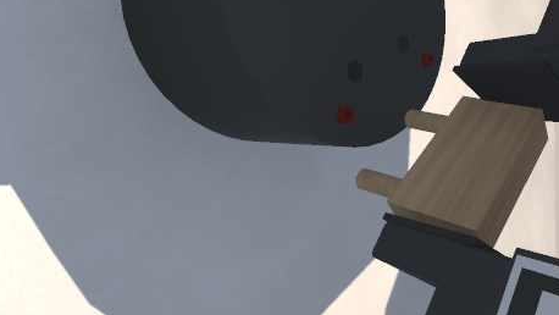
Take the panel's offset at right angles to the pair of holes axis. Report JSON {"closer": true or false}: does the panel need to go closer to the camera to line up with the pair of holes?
{"closer": false}
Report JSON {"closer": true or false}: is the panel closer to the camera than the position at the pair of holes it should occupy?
{"closer": true}
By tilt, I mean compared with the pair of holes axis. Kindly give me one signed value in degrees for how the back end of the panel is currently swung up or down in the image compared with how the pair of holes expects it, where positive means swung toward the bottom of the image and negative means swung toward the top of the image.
+8°
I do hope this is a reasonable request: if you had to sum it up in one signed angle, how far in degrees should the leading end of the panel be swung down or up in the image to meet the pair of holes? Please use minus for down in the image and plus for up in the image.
-8°
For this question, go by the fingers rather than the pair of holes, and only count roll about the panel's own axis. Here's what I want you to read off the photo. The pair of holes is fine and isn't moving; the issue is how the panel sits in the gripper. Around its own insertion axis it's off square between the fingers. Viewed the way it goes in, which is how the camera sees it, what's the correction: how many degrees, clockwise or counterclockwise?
17 degrees counterclockwise
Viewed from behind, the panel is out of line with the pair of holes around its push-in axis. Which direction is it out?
Counterclockwise
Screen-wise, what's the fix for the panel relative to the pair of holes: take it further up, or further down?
Take it further up on the screen.
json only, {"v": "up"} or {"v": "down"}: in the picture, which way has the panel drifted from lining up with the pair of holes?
{"v": "down"}
